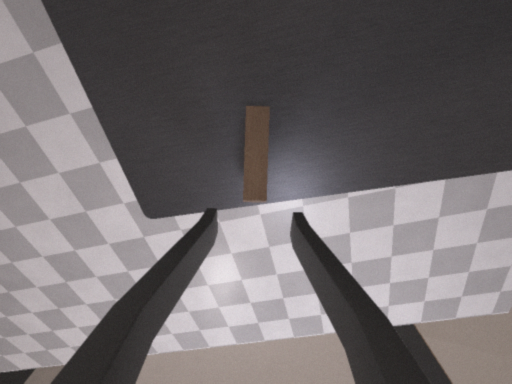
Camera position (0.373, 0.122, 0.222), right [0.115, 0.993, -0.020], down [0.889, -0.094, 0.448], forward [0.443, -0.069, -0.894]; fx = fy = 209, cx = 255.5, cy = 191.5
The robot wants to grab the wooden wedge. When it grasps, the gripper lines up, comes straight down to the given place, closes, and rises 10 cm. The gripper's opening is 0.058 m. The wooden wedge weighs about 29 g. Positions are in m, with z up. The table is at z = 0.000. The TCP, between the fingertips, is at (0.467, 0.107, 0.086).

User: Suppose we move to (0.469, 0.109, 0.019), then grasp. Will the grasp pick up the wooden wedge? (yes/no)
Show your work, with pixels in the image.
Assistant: Open fingertips: (231, 186) and (284, 189)
Their height above the table: 0.019 m
Way in: clear.
The fingers overlap it by 0.027 m from their tips.
Width at the pads: 0.022 m
Once gripped, the pads press on it head-on.
Weight: about 29 g
Center of mass: (256, 163), 0.025 m horizontally from the middle of where it's gripped
The pads can hold that.
Answer: yes

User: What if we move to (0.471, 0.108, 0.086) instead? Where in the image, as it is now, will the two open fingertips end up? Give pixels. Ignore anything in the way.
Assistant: (219, 224) and (292, 228)

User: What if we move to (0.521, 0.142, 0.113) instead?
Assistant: (269, 295) and (344, 298)

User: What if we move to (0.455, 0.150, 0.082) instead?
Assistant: (269, 200) and (345, 203)

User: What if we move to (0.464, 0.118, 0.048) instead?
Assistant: (235, 194) and (297, 197)

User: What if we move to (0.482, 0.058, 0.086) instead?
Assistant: (162, 240) and (231, 243)

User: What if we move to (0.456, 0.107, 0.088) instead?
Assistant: (214, 210) and (291, 213)

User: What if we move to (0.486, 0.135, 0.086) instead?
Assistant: (255, 237) and (325, 240)
